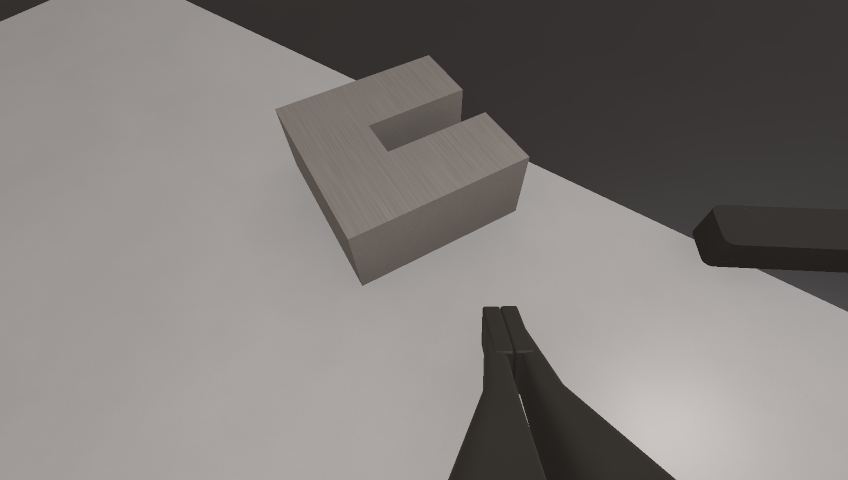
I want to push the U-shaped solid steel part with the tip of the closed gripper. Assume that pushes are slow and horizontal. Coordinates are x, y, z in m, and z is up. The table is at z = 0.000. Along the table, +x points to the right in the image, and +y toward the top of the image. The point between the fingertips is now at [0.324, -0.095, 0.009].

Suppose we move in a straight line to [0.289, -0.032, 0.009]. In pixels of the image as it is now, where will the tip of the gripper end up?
[403, 187]

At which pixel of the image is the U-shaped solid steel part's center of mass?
[393, 163]

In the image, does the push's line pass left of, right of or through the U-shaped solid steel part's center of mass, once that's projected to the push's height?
Through it

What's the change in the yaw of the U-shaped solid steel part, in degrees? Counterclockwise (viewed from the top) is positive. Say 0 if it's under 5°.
0
